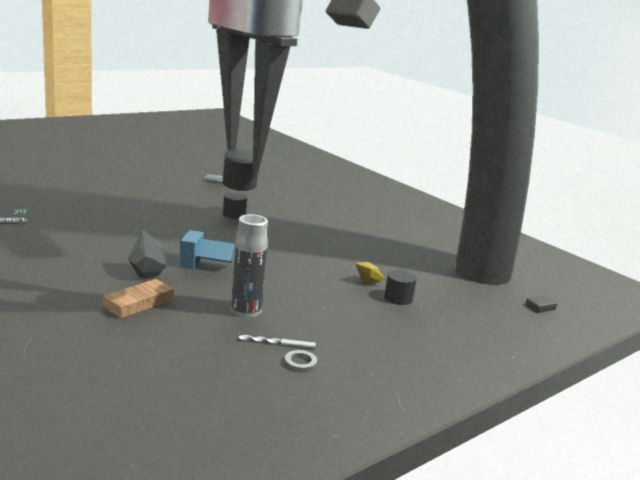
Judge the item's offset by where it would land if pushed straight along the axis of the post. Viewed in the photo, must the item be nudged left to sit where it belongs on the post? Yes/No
No

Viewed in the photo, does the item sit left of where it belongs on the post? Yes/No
Yes

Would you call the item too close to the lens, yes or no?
Yes

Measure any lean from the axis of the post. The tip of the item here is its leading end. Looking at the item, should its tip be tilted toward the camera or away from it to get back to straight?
toward

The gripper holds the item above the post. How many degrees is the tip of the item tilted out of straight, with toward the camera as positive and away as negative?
-7°
